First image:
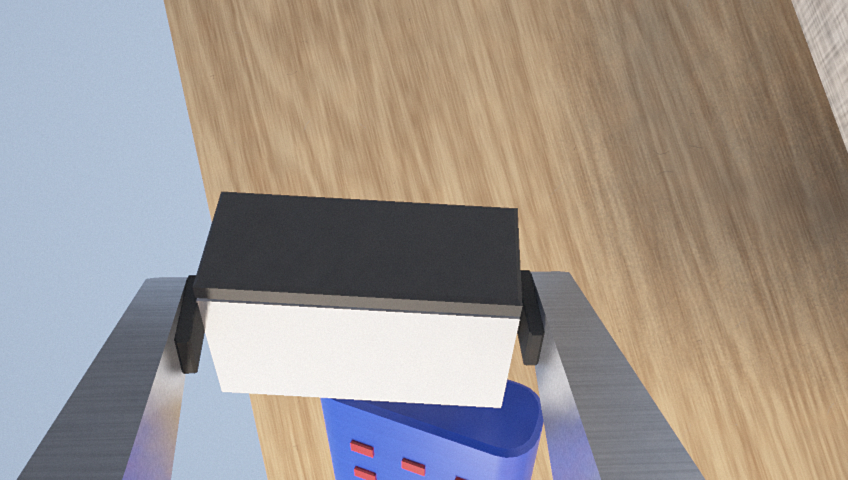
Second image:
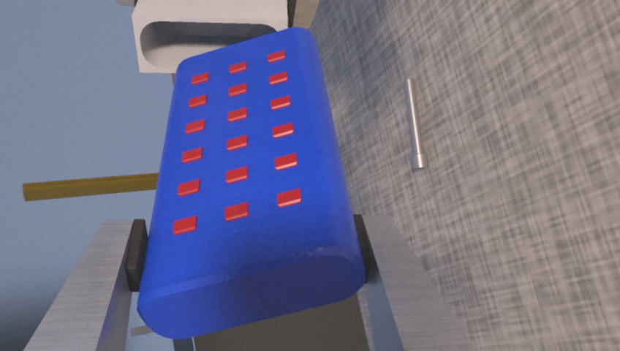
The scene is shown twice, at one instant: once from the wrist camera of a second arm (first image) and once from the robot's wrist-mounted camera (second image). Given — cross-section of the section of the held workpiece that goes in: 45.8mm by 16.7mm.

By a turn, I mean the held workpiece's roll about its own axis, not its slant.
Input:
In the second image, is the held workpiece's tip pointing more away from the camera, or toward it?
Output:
Away
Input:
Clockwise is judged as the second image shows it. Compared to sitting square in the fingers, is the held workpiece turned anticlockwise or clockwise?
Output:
Anticlockwise
